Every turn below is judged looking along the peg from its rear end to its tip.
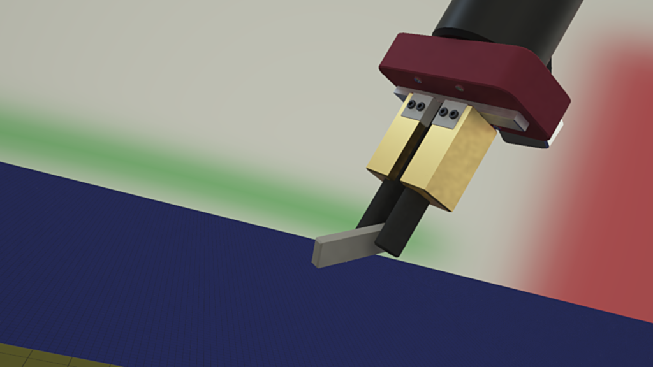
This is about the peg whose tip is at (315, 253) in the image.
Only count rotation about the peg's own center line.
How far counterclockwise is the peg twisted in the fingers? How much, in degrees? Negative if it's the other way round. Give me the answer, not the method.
11.5
